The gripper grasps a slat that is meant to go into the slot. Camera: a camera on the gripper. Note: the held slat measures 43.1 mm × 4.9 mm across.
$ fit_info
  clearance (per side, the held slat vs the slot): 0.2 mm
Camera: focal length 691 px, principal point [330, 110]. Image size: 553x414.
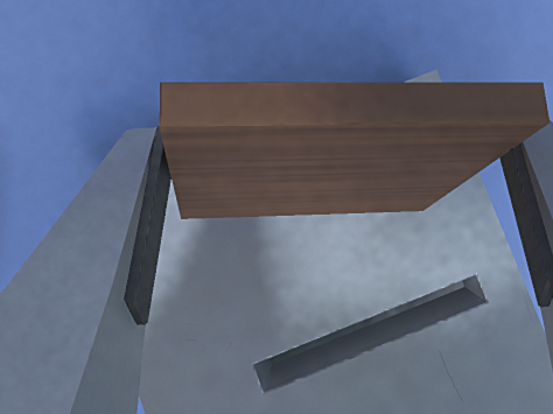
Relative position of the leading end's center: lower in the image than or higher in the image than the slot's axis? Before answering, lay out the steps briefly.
Leading end at [304, 201], slot at [370, 333]
Gap along the axis ≈ 4.1 mm
Pushed straight in, it lands at [305, 201]
Its miss has a component of 132.2 px up in the image
Scale that way ≈ 5.6 px/mm
Offset = 132.2 / 5.6 = 23.6 mm
Answer: higher

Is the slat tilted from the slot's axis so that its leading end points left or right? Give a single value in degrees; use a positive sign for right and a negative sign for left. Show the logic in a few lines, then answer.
Leading end at [304, 201]
50 mm back along its center line: [360, 107]
If it were straight, that would be at [290, 208]
The difference has a component of 69.2 px right
At about 9.21 px/mm, that's 69.2 / 9.21 = 7.5 mm
Its back end leans asin(7.5 / 50) = 9° that way, so its leading end points left
Answer: -9

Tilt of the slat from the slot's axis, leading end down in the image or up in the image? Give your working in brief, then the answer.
Leading end at [304, 201]
50 mm back along its center line: [360, 107]
If it were straight, that would be at [290, 208]
The difference has a component of 102.2 px up in the image
At about 9.22 px/mm, that's 102.2 / 9.22 = 11.1 mm
Its back end leans asin(11.1 / 50) = 13° that way, so its leading end points down in the image
Answer: down

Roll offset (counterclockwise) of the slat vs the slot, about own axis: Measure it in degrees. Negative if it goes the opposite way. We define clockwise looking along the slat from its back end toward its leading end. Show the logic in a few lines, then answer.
Across its leading end, its midline runs from [181, 205] to [421, 198]
Matched to the slot, that would run from [187, 245] to [411, 161]
So it's rolled about 19° clockwise
Answer: -19

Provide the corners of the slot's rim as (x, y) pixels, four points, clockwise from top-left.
[253, 364], [476, 274], [487, 302], [263, 393]

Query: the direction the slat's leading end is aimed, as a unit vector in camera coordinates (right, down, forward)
[-0.16, 0.33, 0.93]
